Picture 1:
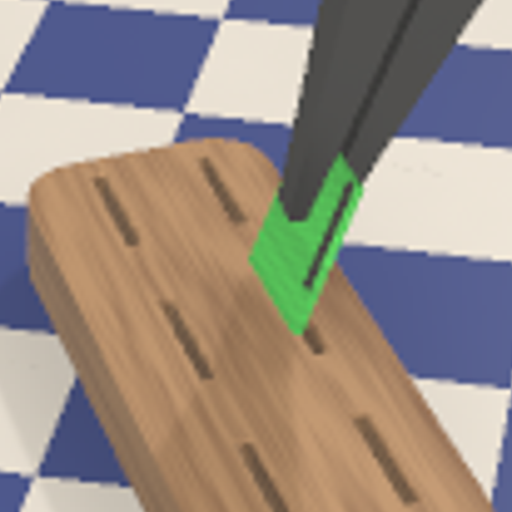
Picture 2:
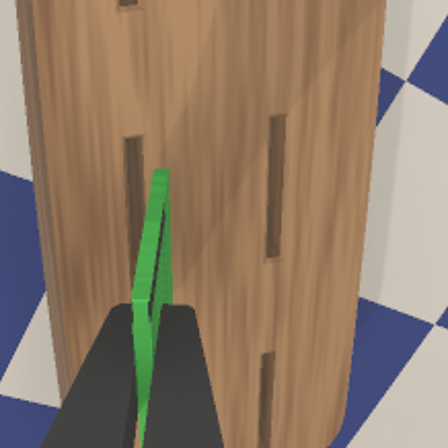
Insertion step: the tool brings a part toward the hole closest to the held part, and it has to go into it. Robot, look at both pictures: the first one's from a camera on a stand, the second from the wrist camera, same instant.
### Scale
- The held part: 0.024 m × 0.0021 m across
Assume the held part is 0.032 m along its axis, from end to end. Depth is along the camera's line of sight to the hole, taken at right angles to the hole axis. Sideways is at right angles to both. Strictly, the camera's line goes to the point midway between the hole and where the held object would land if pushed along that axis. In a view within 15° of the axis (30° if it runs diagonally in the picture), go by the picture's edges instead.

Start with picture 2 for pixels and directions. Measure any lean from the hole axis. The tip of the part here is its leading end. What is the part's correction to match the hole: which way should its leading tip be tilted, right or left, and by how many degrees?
Left, 19 degrees

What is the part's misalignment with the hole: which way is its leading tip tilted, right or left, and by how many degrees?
Right, 19 degrees

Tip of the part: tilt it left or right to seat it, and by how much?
Left by 19°

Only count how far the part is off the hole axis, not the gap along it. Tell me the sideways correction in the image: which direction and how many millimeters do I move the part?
Left, 1.4 mm

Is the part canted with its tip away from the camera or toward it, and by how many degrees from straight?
Tip away from the camera, 9°

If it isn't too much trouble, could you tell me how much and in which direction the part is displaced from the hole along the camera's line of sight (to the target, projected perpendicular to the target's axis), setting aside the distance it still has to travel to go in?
4.9 mm away from the camera

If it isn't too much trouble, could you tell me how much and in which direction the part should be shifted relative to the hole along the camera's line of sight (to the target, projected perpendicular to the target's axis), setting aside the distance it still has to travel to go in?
4.9 mm toward the camera

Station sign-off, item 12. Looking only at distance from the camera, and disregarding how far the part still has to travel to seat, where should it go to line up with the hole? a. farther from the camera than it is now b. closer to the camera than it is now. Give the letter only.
b
